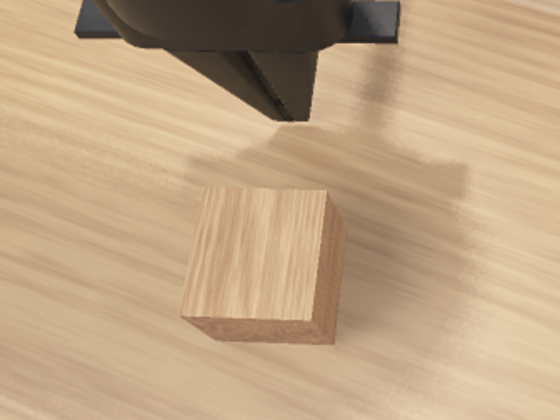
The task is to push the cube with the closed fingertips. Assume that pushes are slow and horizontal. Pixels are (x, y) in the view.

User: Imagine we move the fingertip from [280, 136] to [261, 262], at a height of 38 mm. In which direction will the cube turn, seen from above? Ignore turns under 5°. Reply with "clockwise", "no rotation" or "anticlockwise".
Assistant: no rotation
